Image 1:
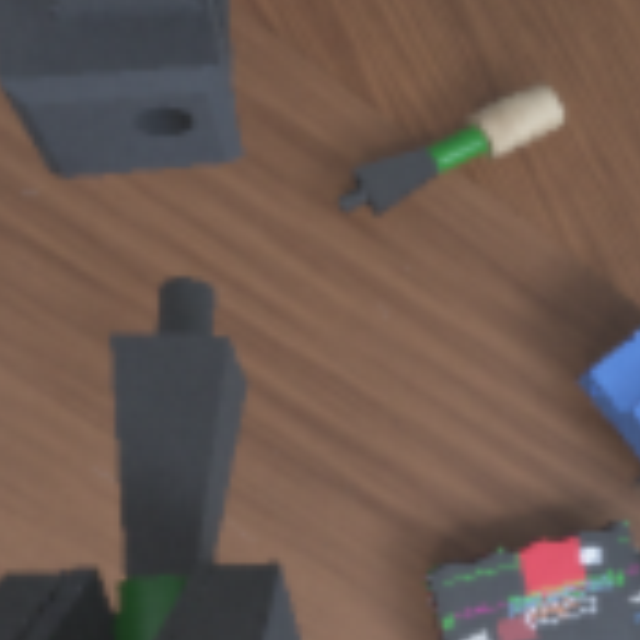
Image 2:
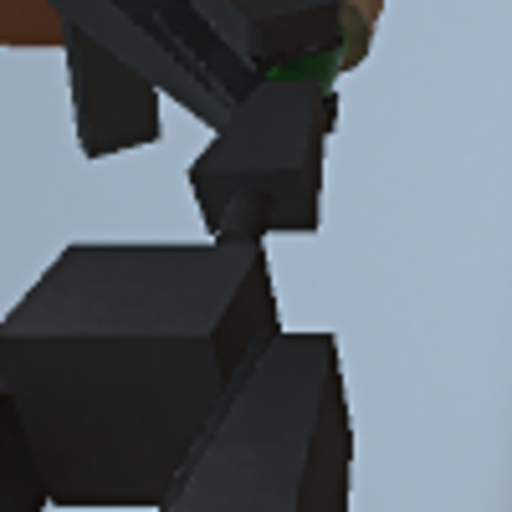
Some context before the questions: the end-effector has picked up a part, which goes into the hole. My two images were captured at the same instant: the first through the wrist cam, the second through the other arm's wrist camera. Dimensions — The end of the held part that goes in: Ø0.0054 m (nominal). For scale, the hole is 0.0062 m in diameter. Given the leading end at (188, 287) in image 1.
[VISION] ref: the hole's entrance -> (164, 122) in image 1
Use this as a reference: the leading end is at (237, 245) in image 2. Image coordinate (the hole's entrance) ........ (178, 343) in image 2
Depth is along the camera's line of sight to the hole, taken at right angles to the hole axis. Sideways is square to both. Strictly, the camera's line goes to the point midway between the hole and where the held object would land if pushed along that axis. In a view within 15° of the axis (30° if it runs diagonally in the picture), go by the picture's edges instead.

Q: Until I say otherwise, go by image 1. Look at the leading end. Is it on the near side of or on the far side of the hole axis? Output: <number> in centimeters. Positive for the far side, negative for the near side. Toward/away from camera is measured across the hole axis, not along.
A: 0.0

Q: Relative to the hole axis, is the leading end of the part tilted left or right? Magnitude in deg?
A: 11 degrees right
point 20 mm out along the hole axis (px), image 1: (190, 286)
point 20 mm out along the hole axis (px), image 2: (238, 247)
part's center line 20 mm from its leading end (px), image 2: (275, 149)
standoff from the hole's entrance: 2.0 cm
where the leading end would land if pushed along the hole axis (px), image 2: (177, 342)
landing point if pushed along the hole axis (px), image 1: (162, 121)
